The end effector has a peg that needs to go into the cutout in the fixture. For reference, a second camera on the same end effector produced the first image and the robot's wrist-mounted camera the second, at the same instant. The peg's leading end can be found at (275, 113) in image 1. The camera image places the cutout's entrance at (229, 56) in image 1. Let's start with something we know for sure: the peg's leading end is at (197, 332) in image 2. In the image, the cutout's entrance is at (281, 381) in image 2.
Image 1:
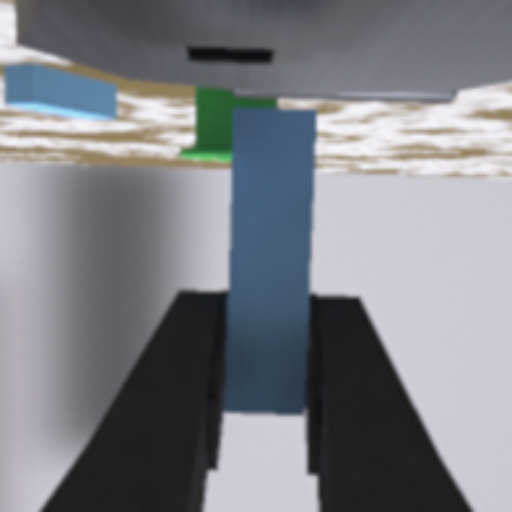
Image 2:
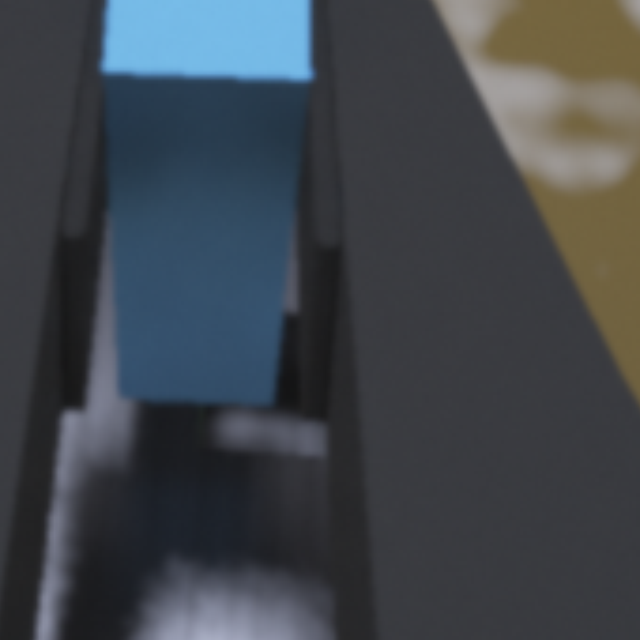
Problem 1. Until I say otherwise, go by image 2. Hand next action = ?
Twist the peg 2 deg clockwise, as seen from its rear end. Shift the peg 7.3 mm right. Then guide it straight in.
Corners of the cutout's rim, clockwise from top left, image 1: (184, 46), (273, 49), (270, 65), (189, 62)
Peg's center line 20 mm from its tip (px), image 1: (270, 243)
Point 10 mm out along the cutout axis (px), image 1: (227, 123)
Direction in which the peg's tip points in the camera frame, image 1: [0.03, -0.99, -0.15]
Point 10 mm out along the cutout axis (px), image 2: (288, 326)
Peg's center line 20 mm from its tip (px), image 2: (201, 208)
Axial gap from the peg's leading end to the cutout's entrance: 8.3 mm
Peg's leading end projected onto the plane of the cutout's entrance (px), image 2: (195, 377)
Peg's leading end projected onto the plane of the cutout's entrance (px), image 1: (277, 57)
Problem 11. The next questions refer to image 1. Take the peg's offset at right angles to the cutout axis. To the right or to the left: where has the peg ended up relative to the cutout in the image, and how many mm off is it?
To the right, 7.3 mm
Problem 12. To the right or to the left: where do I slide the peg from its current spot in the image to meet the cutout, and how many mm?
To the left, 7.3 mm
